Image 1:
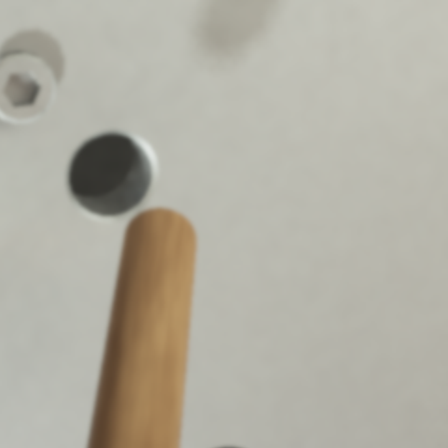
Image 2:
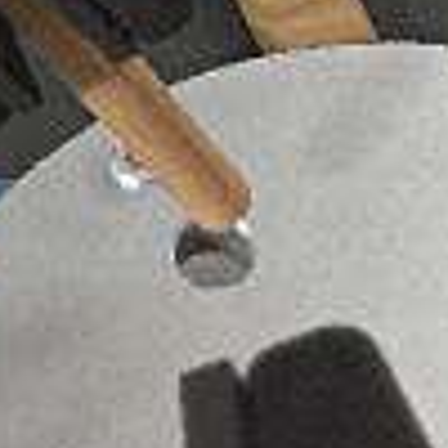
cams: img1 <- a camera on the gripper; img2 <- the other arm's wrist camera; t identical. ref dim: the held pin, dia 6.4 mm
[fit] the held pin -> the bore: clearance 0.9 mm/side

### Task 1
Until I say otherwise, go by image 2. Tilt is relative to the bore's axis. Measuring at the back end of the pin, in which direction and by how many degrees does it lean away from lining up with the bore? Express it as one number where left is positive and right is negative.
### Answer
+20°

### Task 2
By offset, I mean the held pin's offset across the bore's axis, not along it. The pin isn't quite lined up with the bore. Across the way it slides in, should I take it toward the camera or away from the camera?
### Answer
away

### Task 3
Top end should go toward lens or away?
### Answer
away

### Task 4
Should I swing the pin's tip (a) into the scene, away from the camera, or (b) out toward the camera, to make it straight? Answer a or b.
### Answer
b

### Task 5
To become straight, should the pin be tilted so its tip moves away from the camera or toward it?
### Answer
It should be tilted so its tip moves toward the camera.
